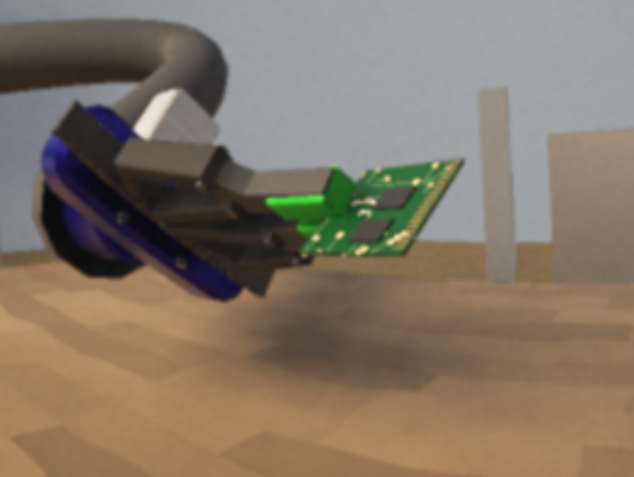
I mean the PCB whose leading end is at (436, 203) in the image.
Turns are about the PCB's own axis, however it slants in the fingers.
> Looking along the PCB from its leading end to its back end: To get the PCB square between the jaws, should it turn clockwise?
No
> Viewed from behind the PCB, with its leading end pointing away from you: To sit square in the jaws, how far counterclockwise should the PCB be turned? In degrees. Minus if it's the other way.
-17
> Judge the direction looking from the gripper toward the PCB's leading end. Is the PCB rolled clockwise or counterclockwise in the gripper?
Counterclockwise
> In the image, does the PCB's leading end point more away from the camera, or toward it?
Toward
